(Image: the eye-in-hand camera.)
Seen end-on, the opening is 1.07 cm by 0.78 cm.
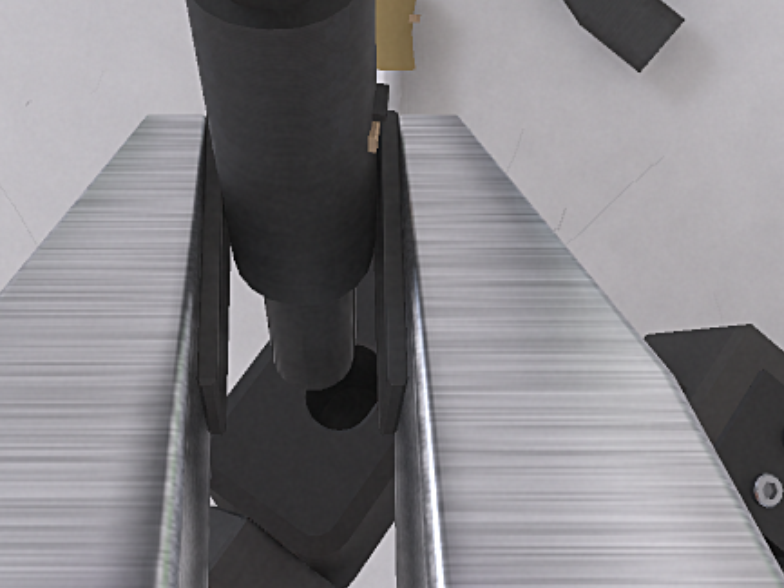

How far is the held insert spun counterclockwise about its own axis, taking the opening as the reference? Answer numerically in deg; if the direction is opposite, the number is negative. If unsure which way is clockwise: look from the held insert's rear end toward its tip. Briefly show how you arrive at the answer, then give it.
Across its tip, its midline runs from x=278, y=337 to x=353, y=345
Matched to the opening, that would run from x=285, y=322 to x=346, y=361
So it's rolled about 29° counterclockwise
=> 29

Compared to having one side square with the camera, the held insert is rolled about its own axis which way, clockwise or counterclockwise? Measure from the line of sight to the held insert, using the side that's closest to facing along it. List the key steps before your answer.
Across its tip, its midline runs from x=278, y=337 to x=353, y=345
Square to the camera, that would run from x=277, y=345 to x=353, y=338
So it's rolled about 12° clockwise
=> Clockwise

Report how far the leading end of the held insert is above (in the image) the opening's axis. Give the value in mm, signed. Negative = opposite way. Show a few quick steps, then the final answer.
Tip at x=315, y=341, opening at x=346, y=385
Gap along the axis ≈ 29.4 mm
Pushed straight in, it lands at x=325, y=413
Its miss has a component of 27.5 px toward the bottom of the picture
Scale that way ≈ 8.52 px/mm
Offset = 27.5 / 8.52 = 3.2 mm
=> -3.2

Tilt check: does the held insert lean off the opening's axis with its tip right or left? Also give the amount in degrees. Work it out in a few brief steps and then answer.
Tip at x=315, y=341
30 mm back along its center line: x=299, y=167
If it were straight, that would be at x=300, y=229
The difference has a component of 0.9 px left
At about 13.18 px/mm, that's 0.9 / 13.18 = 0.1 mm
Its rear end leans asin(0.1 / 30) = 0° that way
=> 0°

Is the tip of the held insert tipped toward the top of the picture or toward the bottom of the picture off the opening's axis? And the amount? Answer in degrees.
Down, 10°

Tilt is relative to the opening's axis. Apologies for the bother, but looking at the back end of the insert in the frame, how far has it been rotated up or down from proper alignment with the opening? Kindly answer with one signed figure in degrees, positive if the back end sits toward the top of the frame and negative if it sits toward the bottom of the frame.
+10°

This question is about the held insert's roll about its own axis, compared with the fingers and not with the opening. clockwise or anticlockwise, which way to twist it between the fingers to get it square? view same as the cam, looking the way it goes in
anticlockwise

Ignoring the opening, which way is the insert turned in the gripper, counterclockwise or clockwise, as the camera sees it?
It's turned clockwise in the gripper.

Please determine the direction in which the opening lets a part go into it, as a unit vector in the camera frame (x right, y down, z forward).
[0.05, 0.39, 0.92]

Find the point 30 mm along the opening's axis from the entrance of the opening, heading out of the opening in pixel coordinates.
x=340, y=307

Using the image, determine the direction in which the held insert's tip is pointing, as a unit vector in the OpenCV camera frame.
[0.05, 0.55, 0.83]

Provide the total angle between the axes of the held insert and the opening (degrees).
10°
